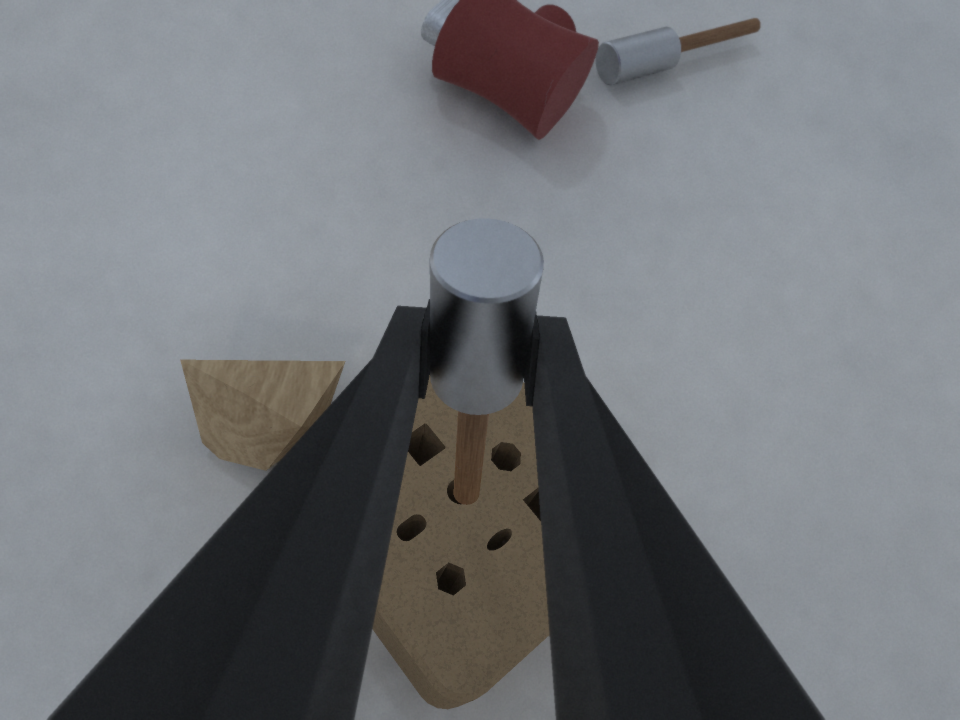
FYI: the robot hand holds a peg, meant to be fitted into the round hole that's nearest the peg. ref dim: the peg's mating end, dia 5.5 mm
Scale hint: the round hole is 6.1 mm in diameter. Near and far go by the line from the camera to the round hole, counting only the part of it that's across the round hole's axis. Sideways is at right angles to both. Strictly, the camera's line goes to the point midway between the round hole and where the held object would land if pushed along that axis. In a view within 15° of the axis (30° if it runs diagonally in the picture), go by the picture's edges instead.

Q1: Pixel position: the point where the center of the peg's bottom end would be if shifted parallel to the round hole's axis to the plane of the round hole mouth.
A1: (459, 508)
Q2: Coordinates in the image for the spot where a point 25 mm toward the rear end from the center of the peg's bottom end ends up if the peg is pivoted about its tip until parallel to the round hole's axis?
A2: (486, 452)
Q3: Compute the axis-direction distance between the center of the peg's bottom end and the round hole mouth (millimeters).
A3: 10.9
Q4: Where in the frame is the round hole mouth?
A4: (460, 490)
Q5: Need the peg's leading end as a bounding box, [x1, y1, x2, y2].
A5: [456, 484, 476, 503]
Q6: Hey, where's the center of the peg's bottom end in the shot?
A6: (466, 493)
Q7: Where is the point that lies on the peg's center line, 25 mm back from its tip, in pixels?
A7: (471, 436)
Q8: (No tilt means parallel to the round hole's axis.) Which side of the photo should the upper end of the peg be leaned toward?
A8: The right.
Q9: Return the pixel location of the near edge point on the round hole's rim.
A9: (454, 502)
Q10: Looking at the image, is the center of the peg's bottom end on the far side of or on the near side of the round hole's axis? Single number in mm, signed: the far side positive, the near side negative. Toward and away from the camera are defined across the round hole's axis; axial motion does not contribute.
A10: -3.9
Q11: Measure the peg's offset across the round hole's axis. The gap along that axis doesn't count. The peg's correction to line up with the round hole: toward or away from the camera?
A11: Away
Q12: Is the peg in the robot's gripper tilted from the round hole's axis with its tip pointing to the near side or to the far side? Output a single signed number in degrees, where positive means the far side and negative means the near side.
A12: -4
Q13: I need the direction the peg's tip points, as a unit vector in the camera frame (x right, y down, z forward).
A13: [-0.05, 0.57, 0.82]
